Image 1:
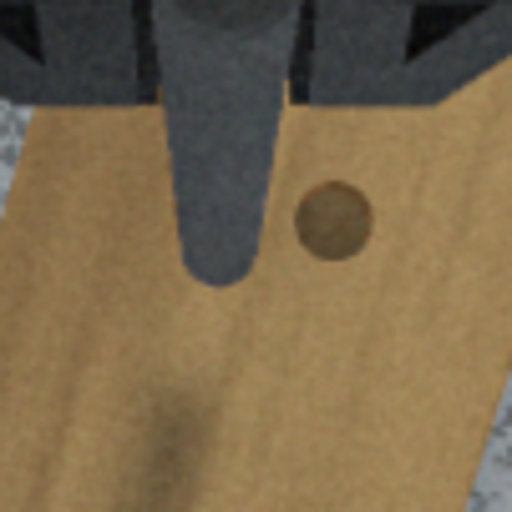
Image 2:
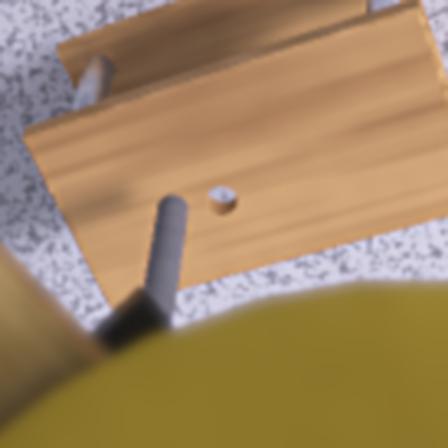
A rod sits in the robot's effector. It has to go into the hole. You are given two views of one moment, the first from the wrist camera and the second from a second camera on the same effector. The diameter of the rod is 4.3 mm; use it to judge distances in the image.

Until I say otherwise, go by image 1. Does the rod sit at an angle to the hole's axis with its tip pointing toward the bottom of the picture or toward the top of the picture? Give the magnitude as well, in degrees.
0.4 degrees down
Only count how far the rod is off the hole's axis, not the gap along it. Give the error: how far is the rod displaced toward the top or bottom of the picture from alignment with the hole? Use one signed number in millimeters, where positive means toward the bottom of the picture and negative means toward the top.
+2.5 mm
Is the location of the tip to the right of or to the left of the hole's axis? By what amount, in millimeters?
6.7 mm left
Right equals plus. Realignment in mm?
6.7 mm
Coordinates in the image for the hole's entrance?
[334, 221]
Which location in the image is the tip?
[219, 248]
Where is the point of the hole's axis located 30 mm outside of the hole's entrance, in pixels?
[366, 143]
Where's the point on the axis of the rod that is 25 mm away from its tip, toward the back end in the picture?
[220, 184]
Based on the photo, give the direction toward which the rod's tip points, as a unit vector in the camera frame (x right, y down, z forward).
[-0.01, -0.15, 0.99]
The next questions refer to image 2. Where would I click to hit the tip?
[173, 207]
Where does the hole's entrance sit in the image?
[221, 201]
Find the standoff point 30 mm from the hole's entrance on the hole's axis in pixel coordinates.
[207, 326]
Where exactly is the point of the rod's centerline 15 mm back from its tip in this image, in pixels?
[163, 268]
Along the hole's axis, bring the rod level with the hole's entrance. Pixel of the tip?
[178, 176]
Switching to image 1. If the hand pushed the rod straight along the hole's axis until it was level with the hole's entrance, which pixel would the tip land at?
[218, 264]
